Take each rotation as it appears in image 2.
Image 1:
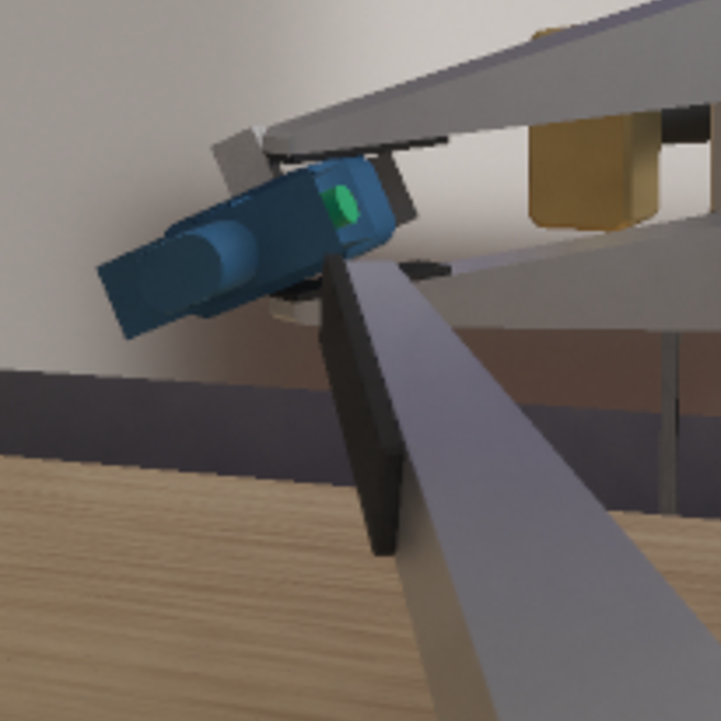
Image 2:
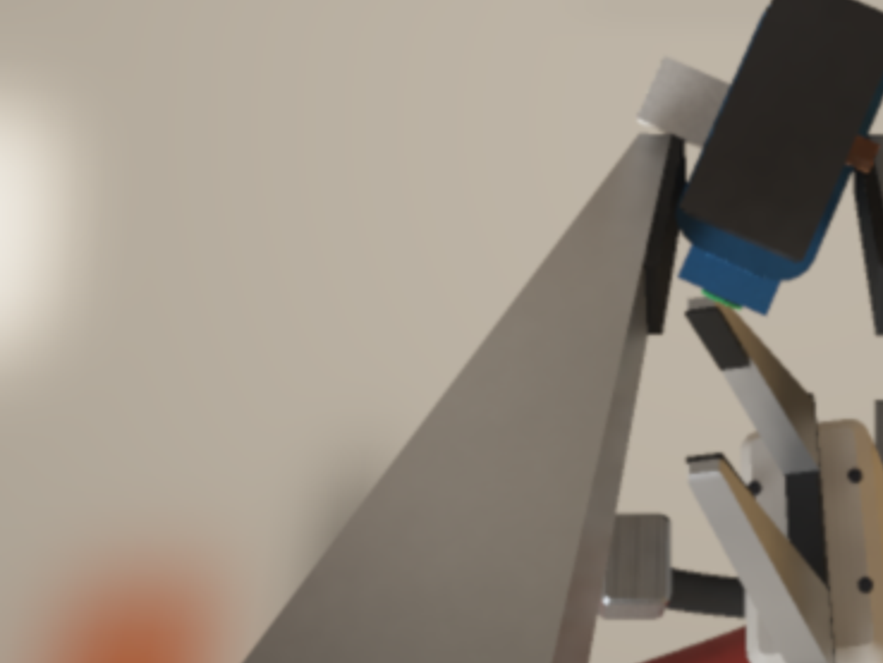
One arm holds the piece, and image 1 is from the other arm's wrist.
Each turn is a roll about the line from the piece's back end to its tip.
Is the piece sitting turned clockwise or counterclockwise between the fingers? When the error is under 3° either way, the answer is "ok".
Clockwise
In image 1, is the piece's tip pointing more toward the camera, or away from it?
Toward
